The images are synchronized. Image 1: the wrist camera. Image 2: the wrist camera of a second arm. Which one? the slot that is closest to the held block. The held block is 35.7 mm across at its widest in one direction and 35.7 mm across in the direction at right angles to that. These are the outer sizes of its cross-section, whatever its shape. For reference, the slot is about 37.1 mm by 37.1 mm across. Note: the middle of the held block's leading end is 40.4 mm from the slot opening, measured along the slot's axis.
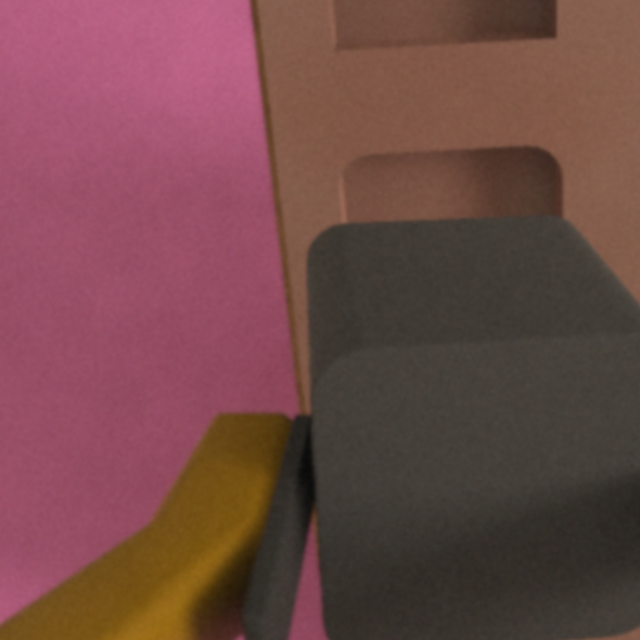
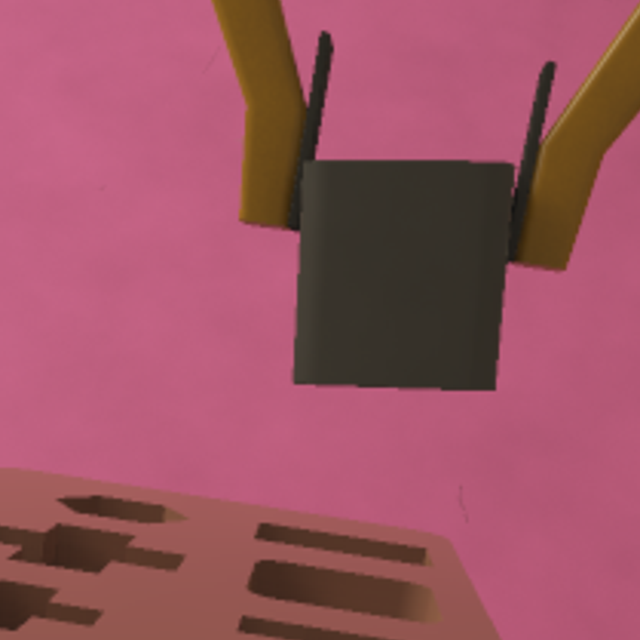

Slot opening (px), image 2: (343, 589)

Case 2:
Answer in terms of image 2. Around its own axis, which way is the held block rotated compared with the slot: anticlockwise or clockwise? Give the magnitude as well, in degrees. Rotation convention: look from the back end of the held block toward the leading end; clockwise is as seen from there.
Clockwise, 3.0°

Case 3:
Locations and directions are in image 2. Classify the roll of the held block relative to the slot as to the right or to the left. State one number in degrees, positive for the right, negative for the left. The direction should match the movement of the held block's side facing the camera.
-3.0
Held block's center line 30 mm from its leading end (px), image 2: (405, 215)
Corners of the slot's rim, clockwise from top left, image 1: (335, 156), (563, 143), (562, 349), (354, 360)

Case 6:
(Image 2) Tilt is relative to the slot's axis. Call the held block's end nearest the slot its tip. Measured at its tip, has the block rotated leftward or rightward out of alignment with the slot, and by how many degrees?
Rightward, 6.2°

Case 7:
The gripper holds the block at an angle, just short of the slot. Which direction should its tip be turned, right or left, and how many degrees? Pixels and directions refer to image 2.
Left, 6.2 degrees
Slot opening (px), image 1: (454, 256)
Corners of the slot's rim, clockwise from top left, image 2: (257, 557), (430, 585), (445, 626), (243, 594)
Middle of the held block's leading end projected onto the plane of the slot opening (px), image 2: (356, 593)
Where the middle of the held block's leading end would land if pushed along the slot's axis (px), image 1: (438, 246)
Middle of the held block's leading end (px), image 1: (446, 347)
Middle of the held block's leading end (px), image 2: (393, 384)
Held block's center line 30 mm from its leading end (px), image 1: (486, 468)
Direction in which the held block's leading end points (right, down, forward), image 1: [-0.13, -0.40, 0.91]

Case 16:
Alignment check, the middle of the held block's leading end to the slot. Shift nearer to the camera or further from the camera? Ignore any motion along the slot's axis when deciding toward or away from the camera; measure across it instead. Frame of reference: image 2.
Further

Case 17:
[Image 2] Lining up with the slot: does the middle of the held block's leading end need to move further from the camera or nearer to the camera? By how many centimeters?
Further, 0.2 cm
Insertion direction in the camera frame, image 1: [-0.02, -0.40, 0.92]
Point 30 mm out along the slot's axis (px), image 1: (462, 328)
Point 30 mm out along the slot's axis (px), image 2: (369, 437)
